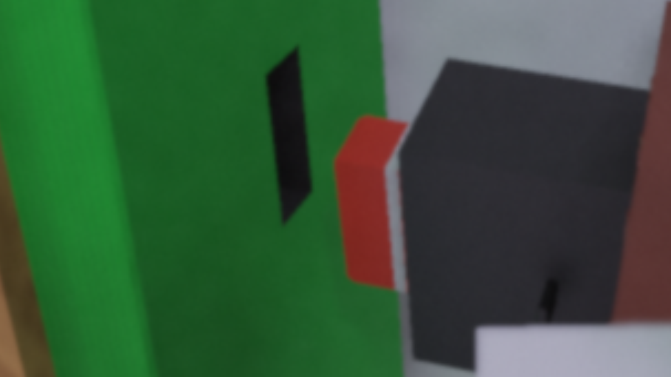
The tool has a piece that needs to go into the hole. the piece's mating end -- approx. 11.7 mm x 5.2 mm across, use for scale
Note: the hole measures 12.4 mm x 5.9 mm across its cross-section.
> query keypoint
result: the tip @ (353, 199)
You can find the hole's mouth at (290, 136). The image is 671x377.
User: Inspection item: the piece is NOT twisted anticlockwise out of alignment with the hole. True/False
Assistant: False
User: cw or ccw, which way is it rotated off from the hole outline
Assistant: ccw
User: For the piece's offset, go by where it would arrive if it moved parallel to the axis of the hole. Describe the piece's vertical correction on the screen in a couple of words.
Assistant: Move it up
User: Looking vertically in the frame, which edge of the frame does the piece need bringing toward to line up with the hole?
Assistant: The top edge
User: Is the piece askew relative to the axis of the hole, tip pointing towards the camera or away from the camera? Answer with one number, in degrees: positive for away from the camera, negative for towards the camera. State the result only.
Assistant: -2
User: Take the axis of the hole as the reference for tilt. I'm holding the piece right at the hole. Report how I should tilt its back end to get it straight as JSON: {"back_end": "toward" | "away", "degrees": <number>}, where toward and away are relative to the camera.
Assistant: {"back_end": "toward", "degrees": 2}
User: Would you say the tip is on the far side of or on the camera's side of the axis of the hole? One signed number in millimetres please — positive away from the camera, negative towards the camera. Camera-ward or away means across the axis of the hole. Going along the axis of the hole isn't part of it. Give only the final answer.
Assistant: -1
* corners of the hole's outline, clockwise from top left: (264, 75), (298, 44), (312, 191), (282, 227)
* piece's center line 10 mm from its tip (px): (484, 223)
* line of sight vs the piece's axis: 72°
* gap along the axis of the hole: 6 mm
